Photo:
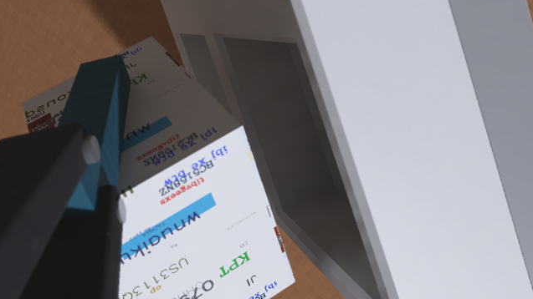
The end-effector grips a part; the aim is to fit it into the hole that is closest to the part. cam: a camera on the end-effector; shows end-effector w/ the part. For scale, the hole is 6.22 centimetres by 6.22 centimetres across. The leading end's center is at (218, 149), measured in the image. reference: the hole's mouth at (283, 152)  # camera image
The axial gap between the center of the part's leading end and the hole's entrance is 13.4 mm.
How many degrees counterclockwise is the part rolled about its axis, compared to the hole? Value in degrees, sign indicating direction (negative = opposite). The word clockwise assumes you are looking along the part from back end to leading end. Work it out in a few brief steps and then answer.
Across its leading end, its midline runs from (188, 72) to (243, 213)
Matched to the hole, that would run from (175, 62) to (259, 232)
So it's rolled about 23° clockwise
Final answer: -23
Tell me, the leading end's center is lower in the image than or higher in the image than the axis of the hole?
Higher
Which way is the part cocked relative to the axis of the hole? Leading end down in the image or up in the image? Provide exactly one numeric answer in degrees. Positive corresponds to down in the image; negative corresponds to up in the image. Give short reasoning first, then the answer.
Leading end at (218, 149)
30 mm back along its center line: (129, 201)
If it were straight, that would be at (124, 188)
The difference has a component of 13.8 px down in the image
At about 3.55 px/mm, that's 13.8 / 3.55 = 3.9 mm
Its back end leans asin(3.9 / 30) = 7° that way, so its leading end points up in the image
Final answer: -7
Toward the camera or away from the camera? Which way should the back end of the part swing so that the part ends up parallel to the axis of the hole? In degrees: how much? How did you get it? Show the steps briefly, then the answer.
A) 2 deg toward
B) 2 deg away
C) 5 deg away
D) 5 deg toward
If it were straight, the part would be seen about 82° from end-on
It's seen about 80° from end-on
Its back end leans 82 - 80 = 2° toward the camera, so its leading end points away from the camera
Final answer: B
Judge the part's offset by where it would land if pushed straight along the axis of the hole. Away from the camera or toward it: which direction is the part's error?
Away from the camera.
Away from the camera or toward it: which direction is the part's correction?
Toward the camera.
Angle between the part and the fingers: 68 deg
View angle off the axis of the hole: 75 deg
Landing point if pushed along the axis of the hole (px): (259, 133)
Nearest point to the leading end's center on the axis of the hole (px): (237, 171)
